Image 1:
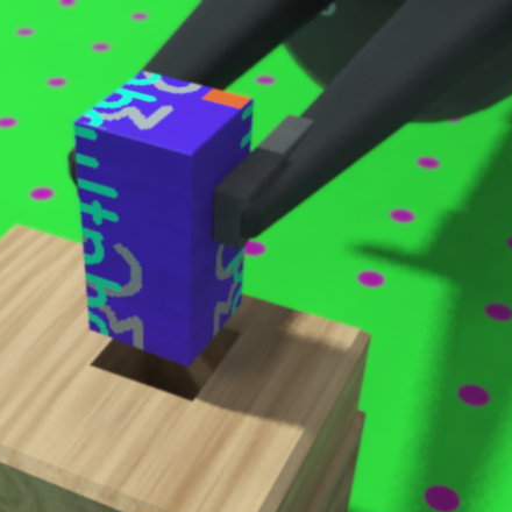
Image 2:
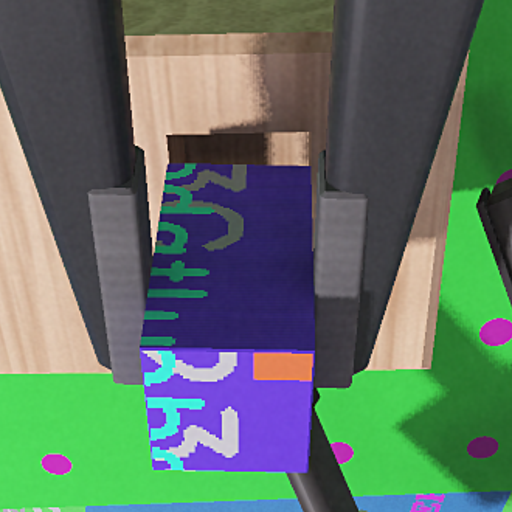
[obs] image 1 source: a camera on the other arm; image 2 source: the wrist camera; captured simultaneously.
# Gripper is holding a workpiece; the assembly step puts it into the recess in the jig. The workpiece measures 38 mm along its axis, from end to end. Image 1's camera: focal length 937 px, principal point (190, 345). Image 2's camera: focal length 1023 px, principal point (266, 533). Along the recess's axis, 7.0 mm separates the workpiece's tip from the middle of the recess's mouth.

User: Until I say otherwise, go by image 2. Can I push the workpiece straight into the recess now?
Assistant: No. Roll the workpiece 2° anticlockwise, as seen from its tail end. Then guide it straight in.
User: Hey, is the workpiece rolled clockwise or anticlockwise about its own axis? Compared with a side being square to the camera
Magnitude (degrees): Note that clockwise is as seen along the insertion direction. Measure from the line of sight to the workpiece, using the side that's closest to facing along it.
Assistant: 4° anticlockwise
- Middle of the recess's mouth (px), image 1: (167, 348)
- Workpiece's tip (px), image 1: (166, 317)
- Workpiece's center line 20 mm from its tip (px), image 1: (166, 215)
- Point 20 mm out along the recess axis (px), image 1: (166, 253)
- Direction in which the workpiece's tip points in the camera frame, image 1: [-0.01, 0.76, 0.65]
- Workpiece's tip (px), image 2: (239, 226)
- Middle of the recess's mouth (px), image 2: (241, 198)
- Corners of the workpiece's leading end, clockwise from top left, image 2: (167, 162), (311, 164), (305, 284), (175, 282)
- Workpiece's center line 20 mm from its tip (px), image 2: (234, 317)
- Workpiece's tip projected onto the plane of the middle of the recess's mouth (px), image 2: (241, 198)
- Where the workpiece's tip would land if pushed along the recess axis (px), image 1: (166, 348)
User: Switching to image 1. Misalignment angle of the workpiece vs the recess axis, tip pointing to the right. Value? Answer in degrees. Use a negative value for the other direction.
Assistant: 0
